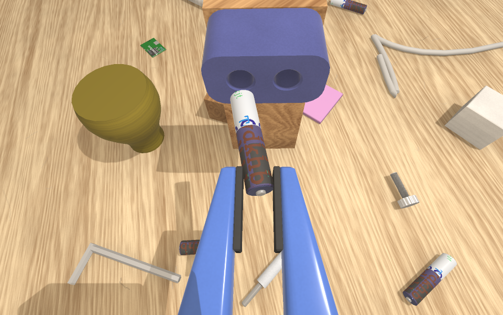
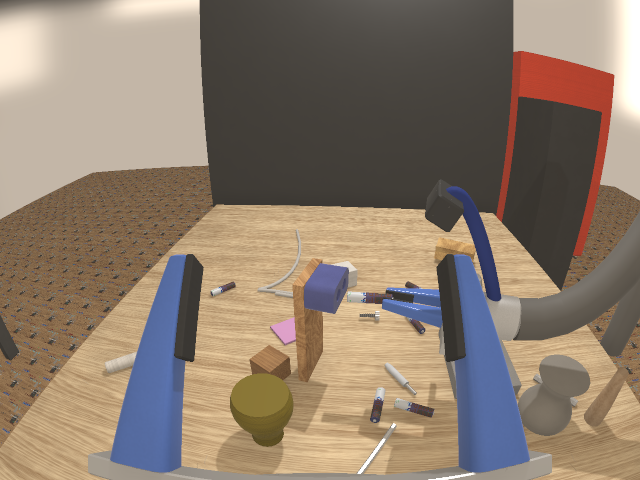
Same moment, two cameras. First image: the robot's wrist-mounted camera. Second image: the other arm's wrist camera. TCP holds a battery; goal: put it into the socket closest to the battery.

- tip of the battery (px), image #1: (241, 97)
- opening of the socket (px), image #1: (240, 81)
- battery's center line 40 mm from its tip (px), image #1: (258, 181)
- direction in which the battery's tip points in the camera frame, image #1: [-0.18, -0.88, 0.45]
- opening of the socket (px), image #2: (338, 295)
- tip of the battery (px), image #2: (347, 296)
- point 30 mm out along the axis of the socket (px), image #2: (368, 300)
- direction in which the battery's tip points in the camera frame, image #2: [-0.99, -0.05, 0.14]
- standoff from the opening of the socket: 8.8 mm
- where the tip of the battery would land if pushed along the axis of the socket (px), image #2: (338, 295)
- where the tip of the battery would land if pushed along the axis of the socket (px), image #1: (242, 82)
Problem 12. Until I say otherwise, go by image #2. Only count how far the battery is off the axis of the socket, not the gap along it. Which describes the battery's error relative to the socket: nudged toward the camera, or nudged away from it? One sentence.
It's nudged away from the camera.
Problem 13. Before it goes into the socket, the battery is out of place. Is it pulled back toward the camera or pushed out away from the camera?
Pushed out
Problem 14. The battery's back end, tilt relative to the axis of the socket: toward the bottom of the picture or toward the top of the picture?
up
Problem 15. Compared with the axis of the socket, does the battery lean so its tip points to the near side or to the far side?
near side
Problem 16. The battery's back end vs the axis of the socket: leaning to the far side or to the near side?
far side
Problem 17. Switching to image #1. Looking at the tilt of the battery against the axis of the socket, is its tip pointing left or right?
left
